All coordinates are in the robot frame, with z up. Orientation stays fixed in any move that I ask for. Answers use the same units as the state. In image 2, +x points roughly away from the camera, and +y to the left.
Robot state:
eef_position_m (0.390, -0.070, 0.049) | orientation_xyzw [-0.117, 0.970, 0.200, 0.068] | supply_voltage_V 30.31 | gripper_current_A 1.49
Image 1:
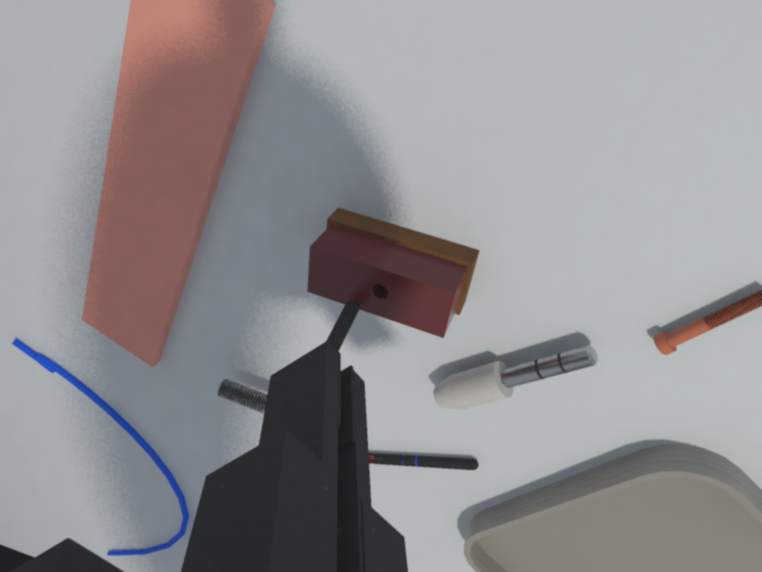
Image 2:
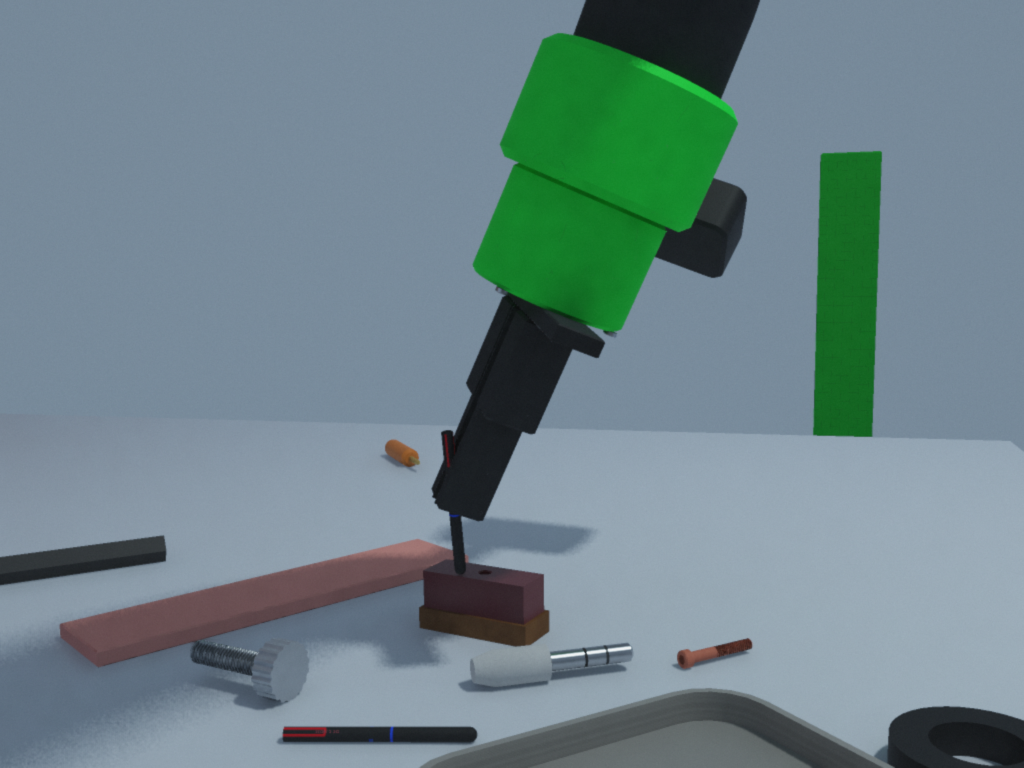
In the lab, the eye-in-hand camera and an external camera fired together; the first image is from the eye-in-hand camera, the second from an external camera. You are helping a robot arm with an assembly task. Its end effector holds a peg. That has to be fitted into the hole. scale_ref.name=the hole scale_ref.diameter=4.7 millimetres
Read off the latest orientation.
[-0.117, 0.970, 0.200, 0.068]
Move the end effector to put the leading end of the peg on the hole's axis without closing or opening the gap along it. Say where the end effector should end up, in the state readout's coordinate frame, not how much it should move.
(0.392, -0.079, 0.049)
